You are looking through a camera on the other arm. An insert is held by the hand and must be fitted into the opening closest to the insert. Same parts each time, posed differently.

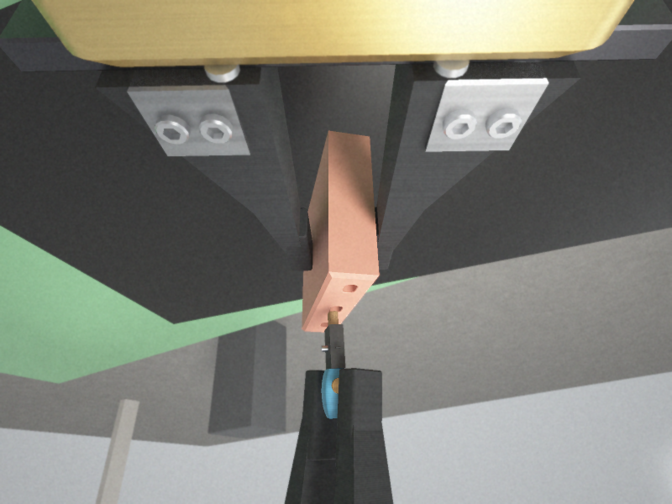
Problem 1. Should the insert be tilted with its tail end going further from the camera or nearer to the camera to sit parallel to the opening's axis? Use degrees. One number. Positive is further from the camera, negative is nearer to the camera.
-5.6
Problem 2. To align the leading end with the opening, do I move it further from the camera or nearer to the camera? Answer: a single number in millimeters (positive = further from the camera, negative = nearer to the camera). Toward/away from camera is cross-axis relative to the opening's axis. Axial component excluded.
+2
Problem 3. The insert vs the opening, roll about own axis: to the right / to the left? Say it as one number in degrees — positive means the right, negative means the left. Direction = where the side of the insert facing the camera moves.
-2.3
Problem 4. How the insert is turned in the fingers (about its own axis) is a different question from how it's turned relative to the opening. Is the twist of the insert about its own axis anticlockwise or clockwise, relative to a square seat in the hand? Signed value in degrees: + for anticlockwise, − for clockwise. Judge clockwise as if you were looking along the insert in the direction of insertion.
+25.0
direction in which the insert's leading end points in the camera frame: [-0.05, -0.93, 0.36]

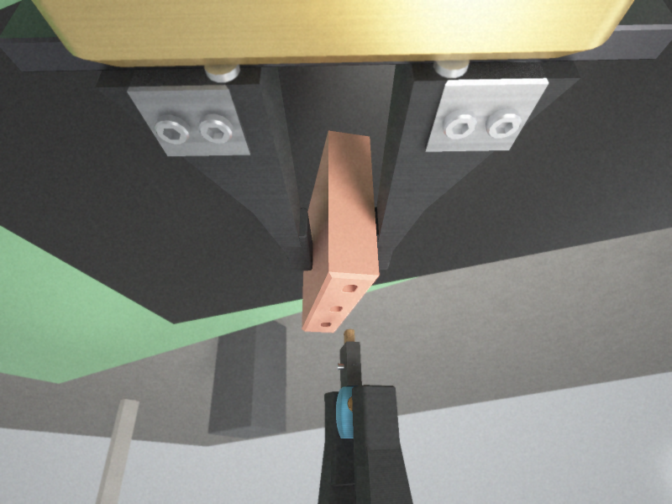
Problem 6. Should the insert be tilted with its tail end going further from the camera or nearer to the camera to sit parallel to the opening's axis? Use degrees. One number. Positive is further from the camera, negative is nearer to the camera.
+1.0
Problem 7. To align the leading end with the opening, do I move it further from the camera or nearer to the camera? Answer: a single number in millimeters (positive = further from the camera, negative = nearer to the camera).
-1
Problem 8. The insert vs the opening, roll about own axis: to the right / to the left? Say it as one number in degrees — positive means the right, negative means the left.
-1.8
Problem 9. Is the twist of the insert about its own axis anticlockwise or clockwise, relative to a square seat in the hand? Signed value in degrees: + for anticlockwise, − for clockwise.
+15.2
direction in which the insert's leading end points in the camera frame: [-0.02, -0.89, 0.46]

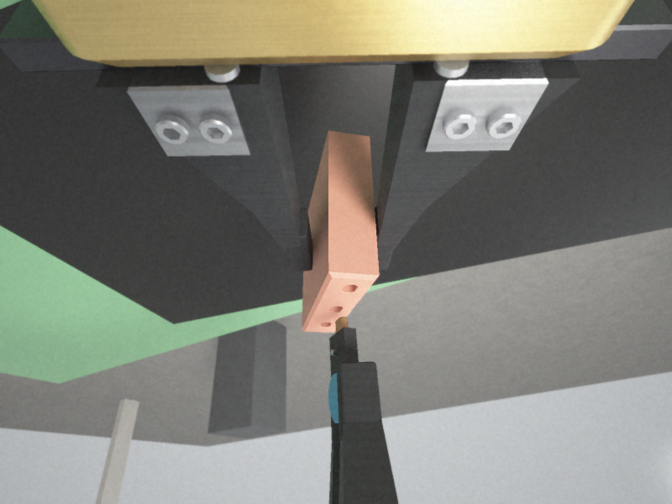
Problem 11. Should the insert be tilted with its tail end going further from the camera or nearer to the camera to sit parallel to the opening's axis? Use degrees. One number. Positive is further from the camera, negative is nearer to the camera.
+4.5
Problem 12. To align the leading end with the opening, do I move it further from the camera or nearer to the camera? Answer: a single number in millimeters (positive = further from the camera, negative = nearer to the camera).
-2
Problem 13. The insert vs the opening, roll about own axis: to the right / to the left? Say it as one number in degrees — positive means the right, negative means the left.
+13.1
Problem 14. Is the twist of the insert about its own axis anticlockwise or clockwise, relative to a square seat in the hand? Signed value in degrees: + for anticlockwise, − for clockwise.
-17.9
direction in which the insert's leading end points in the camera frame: [-0.05, -0.86, 0.51]

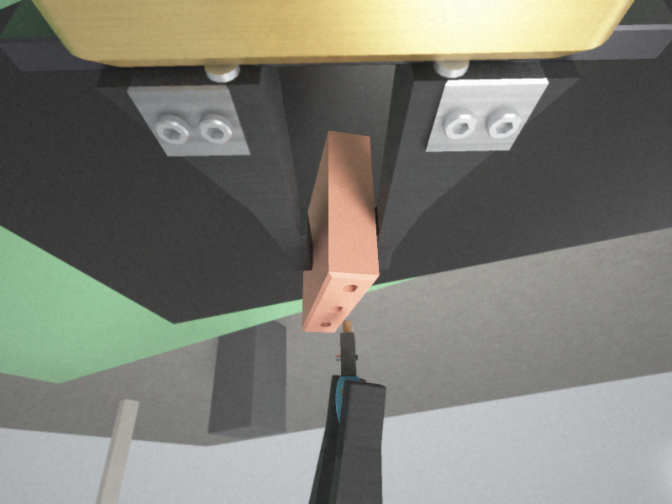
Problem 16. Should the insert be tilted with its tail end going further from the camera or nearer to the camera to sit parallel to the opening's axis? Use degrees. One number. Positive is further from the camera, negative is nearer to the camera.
+0.9
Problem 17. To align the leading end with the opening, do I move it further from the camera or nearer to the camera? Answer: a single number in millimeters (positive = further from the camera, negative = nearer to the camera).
-2
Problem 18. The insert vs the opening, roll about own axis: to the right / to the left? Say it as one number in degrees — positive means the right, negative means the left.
-16.5
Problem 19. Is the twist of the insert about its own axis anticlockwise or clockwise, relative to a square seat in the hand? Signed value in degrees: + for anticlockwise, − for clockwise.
+15.8
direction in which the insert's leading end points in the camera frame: [-0.02, -0.89, 0.46]
